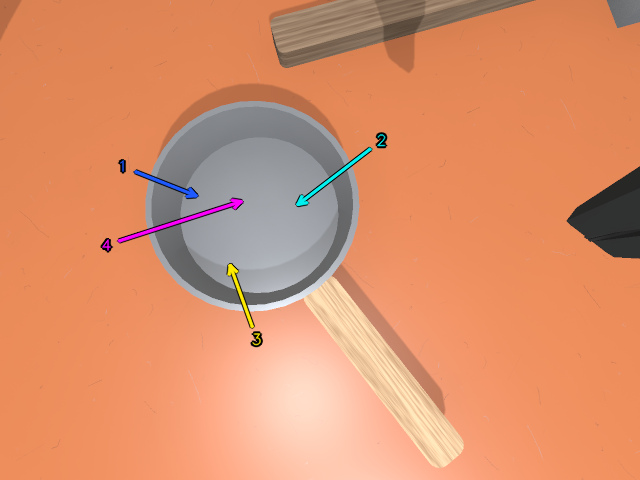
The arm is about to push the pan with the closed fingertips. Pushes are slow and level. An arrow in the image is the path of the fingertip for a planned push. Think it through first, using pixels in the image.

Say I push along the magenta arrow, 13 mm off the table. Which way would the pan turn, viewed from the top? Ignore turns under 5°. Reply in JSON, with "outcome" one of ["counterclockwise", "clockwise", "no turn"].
Center of mass: [268, 224]
Path: [119, 240] to [241, 201]
Looking along the push, its line passes 19 mm left of the center of mass.
Pushing on the left turns it clockwise.
Answer: {"outcome": "clockwise"}
